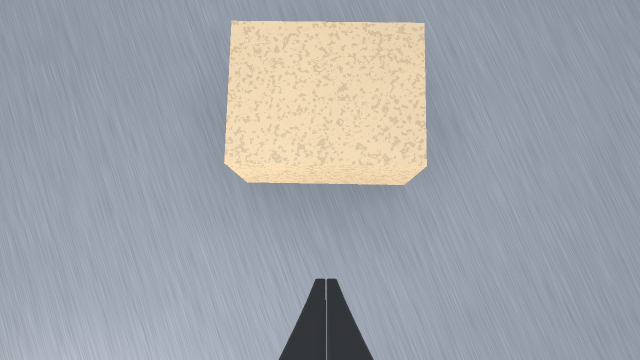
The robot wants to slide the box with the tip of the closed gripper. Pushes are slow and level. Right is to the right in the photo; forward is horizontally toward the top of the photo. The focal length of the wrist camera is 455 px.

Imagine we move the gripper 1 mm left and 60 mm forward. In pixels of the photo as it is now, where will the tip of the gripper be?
[323, 115]

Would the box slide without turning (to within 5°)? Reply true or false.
true

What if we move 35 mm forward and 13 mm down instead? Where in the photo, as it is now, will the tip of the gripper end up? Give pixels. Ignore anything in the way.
[325, 189]
